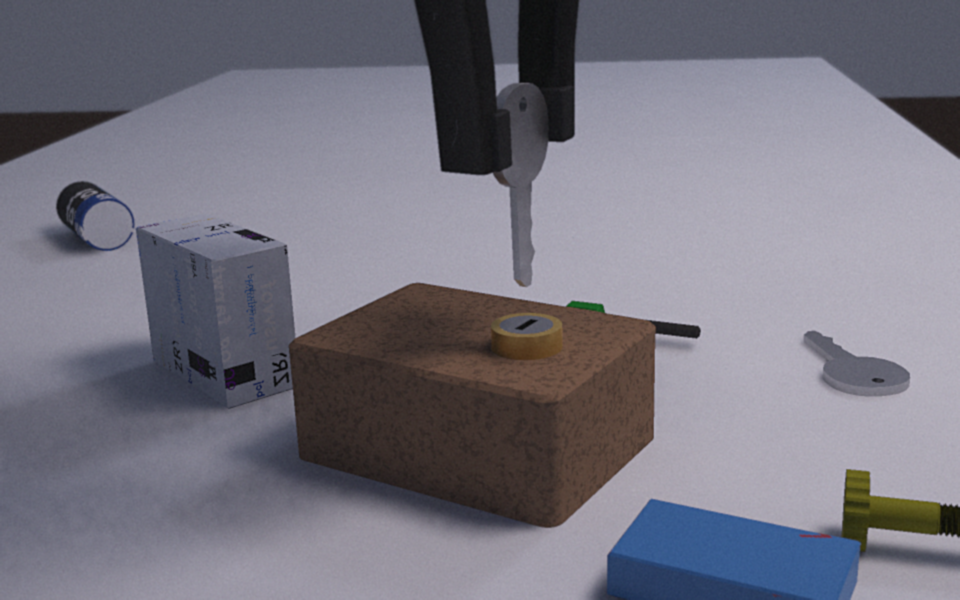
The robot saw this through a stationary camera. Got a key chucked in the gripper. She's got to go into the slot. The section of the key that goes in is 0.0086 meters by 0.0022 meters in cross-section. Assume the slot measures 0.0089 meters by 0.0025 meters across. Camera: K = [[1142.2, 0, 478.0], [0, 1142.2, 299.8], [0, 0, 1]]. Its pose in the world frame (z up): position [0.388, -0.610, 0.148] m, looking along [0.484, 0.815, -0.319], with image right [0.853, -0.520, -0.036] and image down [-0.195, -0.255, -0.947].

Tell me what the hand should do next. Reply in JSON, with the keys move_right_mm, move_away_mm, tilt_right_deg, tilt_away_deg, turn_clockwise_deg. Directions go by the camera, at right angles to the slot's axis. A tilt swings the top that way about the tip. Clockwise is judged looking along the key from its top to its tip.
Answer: {"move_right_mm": 0.0, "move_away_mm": -1.1, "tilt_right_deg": 1, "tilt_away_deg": 2, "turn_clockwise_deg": 1}
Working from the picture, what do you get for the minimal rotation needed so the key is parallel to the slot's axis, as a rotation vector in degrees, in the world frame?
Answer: [-1, 2, 0]
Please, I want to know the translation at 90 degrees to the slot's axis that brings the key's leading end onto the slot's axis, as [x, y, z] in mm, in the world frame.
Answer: [-0.6, -0.9, 0.0]
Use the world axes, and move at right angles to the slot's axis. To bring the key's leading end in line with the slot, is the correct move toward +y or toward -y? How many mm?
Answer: -y, 0.9 mm
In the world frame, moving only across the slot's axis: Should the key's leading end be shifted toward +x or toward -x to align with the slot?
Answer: -x
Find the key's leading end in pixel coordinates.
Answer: x=525, y=285
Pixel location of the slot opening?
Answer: x=526, y=324
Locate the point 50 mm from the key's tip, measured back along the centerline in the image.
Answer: x=517, y=99
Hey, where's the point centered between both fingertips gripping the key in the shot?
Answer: x=511, y=151
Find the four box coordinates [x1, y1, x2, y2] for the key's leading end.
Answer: [519, 283, 531, 287]
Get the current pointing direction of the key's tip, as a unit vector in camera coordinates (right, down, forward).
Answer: [0.06, 0.94, 0.35]
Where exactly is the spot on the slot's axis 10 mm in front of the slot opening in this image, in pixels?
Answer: x=525, y=289
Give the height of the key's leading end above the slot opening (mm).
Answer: 10.8 mm
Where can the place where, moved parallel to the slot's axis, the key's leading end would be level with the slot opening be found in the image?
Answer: x=526, y=323
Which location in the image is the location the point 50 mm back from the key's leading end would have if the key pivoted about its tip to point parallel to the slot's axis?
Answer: x=521, y=98
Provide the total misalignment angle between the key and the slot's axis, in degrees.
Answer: 2°
